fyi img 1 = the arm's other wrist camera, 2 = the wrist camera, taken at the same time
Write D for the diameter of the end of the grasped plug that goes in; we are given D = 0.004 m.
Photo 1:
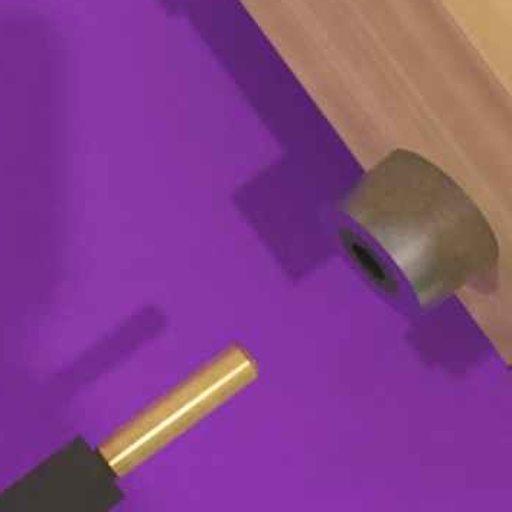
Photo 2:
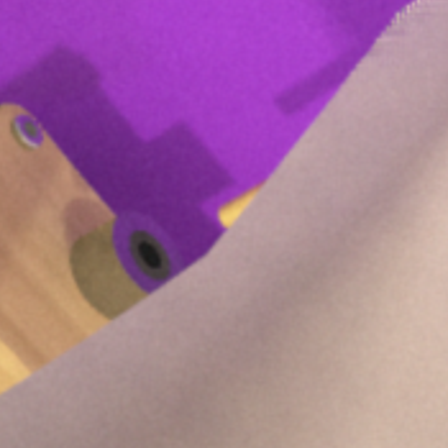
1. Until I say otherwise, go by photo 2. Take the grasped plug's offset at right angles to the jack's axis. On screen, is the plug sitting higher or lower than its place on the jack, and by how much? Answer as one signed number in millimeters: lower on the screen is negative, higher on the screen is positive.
-0.9 mm

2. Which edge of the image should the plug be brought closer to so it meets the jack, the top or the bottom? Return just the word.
top

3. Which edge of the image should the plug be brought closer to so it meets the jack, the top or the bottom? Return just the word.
top

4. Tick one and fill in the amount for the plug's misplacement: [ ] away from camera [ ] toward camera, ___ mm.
Toward camera, 2.3 mm
